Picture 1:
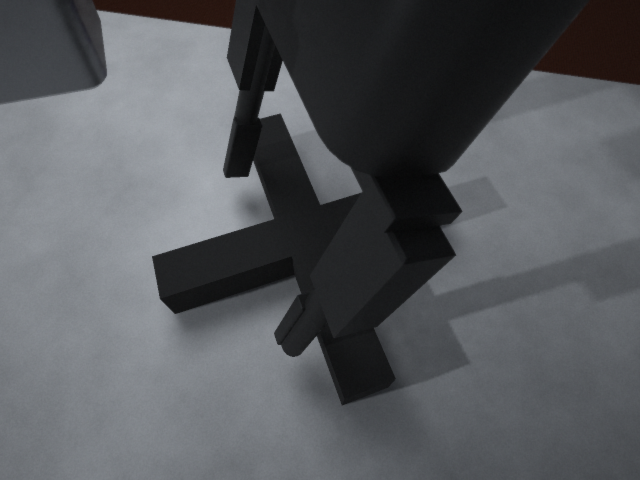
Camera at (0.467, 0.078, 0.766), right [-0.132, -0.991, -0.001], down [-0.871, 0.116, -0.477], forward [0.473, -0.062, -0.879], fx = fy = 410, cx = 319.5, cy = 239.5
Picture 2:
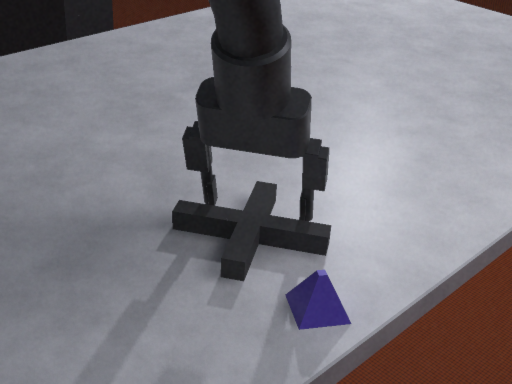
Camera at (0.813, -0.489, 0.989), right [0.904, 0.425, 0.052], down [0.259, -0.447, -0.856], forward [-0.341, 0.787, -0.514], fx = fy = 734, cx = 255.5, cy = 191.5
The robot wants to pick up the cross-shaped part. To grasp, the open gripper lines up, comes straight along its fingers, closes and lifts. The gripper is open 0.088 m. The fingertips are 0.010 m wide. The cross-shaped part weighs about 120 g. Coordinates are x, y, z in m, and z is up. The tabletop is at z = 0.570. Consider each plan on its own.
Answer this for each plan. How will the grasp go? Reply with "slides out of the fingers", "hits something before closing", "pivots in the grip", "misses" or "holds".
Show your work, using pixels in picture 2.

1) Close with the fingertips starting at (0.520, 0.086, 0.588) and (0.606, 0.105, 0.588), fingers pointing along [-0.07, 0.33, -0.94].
Open fingertips: (216, 202) and (300, 216)
Their height above the table: 0.018 m
Way in: clear.
The fingers overlap it by 0.006 m from their tips.
Width at the pads: 0.022 m
Once gripped, the pads press on it head-on.
Weight: about 120 g
Center of mass: (250, 227)
The pads can hold that.
Answer: holds

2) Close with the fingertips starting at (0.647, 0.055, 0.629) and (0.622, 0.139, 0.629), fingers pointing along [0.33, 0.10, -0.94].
Open fingertips: (324, 216) and (330, 170)
Their height above the table: 0.059 m
Way in: clear.
Between the pads: nothing. They close 0.104 m to the side of it.
Answer: misses

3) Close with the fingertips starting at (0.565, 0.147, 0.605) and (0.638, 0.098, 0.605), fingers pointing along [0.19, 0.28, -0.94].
Open fingertips: (280, 173) and (329, 214)
Their height above the table: 0.035 m
Way in: clear.
Between the pads: nothing. They close 0.012 m short of it.
Answer: misses

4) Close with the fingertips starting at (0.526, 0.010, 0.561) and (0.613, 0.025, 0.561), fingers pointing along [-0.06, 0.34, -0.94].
Open fingertips: (184, 263) and (272, 282)
Their height above the table: -0.009 m
Way in: a finger hits the table at (276, 282).
Answer: hits something before closing

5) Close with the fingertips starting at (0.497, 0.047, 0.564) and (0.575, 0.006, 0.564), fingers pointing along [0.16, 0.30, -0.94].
Open fingertips: (177, 234) and (227, 279)
Their height above the table: -0.006 m
Way in: a finger hits the cross-shaped part at (221, 258).
Answer: hits something before closing

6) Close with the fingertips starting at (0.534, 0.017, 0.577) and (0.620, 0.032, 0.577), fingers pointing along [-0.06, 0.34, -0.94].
Open fingertips: (195, 248) and (284, 266)
Their height above the table: 0.007 m
Way in: clear.
The fingers overlap it by 0.017 m from their tips.
Width at the pads: 0.022 m
Once gripped, the pads press on it head-on.
Weight: about 120 g
Center of mass: (250, 227)
The pads can hold that.
Answer: holds

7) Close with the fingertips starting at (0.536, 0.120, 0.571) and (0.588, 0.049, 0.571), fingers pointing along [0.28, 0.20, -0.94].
Open fingertips: (243, 205) and (259, 253)
Their height above the table: 0.001 m
Way in: a finger hits the cross-shaped part at (247, 239).
Answer: hits something before closing
